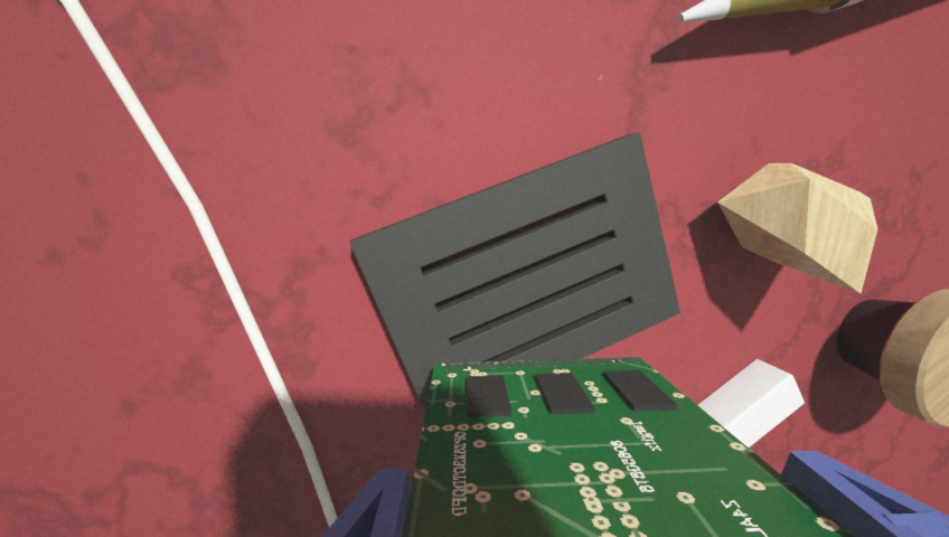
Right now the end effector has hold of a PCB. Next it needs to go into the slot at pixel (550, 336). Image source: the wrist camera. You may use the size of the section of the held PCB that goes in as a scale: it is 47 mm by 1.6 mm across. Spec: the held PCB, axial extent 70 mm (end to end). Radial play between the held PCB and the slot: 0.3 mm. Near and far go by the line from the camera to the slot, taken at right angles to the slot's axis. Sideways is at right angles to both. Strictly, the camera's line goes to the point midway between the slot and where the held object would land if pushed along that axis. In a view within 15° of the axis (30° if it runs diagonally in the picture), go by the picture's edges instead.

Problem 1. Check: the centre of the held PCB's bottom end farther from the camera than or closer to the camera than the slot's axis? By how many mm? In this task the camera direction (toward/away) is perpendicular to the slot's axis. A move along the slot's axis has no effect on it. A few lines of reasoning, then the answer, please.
Leading end at [537, 363], slot at [550, 336]
Gap along the axis ≈ 8.4 mm
Pushed straight in, it lands at [524, 349]
Its miss has a component of 9.4 px closer to the camera
Scale that way ≈ 3.53 px/mm
Offset = 9.4 / 3.53 = 2.7 mm
Answer: 2.7 mm closer
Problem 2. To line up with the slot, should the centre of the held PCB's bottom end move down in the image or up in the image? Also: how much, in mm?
6.8 mm up
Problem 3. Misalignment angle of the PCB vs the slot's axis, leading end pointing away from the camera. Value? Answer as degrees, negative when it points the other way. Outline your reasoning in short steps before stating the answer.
Leading end at [537, 363]
30 mm back along its center line: [572, 435]
If it were straight, that would be at [608, 443]
The difference has a component of 27.5 px closer to the camera
At about 5.15 px/mm, that's 27.5 / 5.15 = 5.3 mm
Its tail end leans asin(5.3 / 30) = 10° that way, so its leading end points farther from the camera
Answer: +10
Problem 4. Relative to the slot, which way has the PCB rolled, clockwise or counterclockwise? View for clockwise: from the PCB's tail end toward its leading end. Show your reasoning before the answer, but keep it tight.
Across its leading end, its midline runs from [436, 366] to [637, 359]
Matched to the slot, that would run from [443, 397] to [632, 328]
So it's rolled about 19° clockwise
Answer: Clockwise
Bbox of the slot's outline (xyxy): [462, 296, 633, 378]
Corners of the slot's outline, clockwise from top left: [462, 371], [631, 296], [633, 303], [465, 378]
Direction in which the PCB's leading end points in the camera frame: [-0.03, -0.14, 0.99]
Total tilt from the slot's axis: 12 degrees
